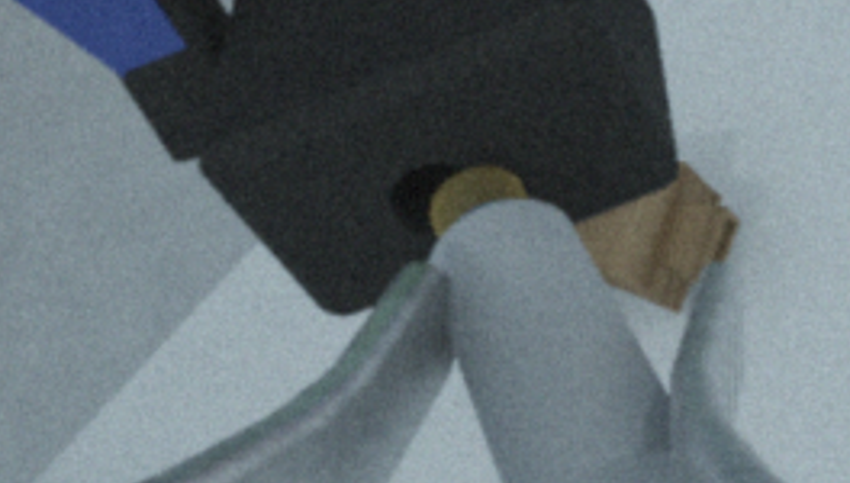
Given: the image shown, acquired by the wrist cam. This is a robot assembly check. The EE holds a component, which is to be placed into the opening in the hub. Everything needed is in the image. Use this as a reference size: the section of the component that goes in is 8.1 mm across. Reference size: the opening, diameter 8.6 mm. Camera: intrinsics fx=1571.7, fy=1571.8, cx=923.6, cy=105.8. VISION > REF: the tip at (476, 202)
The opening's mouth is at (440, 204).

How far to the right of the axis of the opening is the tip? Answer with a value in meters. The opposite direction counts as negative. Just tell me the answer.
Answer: 0.0030
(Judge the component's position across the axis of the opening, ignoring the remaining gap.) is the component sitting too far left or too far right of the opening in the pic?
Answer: too far right
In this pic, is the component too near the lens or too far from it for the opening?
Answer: Too near
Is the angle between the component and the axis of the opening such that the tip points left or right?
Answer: left
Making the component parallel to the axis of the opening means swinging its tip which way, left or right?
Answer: right
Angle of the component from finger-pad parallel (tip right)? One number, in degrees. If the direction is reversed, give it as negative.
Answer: -28
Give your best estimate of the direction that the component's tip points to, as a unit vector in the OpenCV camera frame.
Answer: [-0.47, -0.56, 0.68]
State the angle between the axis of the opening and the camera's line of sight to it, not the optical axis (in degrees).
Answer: 40
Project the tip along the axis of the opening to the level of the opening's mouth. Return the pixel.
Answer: (476, 186)
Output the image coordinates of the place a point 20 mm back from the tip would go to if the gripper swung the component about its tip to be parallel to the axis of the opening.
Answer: (476, 369)
